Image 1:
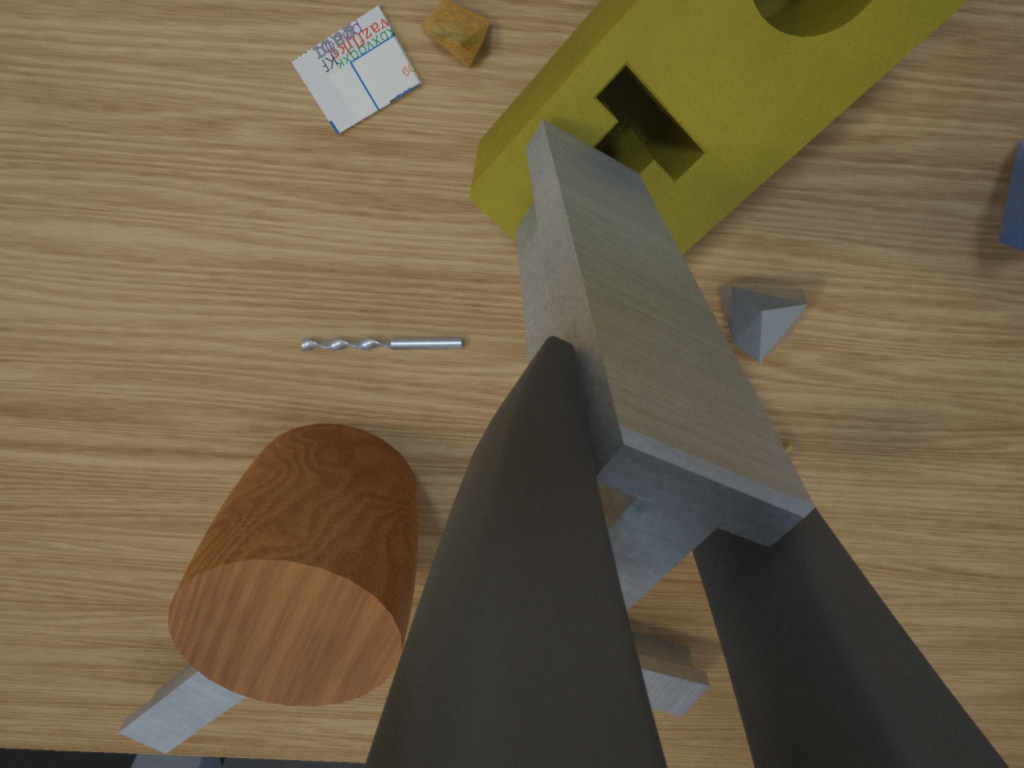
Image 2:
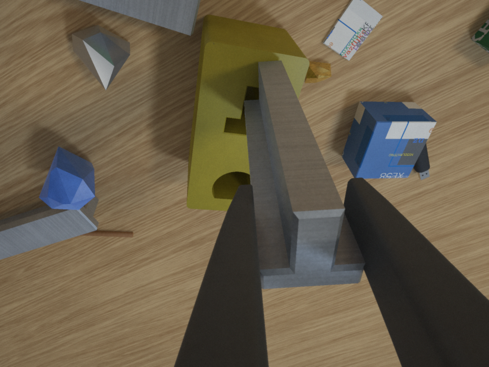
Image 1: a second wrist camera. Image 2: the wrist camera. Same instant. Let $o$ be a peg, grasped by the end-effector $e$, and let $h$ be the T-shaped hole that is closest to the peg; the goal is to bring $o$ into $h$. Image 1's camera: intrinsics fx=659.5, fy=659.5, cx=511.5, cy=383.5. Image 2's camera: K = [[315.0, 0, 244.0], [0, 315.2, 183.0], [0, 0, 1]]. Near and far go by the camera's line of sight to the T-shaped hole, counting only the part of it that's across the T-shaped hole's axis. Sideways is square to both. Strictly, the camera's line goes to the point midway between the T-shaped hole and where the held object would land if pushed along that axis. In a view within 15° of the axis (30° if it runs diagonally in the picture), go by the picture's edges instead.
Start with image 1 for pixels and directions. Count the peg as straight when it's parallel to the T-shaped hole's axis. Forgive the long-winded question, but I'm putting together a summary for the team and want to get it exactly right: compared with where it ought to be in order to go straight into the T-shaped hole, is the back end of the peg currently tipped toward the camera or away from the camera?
Away

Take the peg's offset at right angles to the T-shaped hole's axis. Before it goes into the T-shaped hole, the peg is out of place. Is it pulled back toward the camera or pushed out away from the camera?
Pushed out

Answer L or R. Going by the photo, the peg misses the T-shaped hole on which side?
L

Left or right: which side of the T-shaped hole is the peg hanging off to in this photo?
left

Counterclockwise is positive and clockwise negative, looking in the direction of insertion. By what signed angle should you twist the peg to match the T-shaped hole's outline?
-14°
